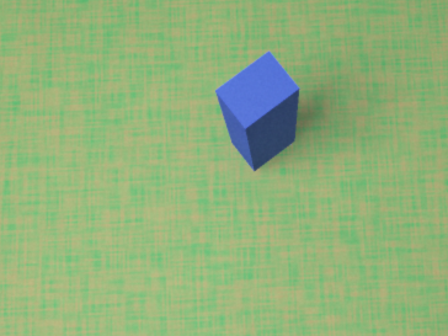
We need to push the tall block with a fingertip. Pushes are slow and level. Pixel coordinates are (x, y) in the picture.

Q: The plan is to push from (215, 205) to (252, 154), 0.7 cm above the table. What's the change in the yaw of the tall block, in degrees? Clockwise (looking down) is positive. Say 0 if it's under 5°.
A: 0
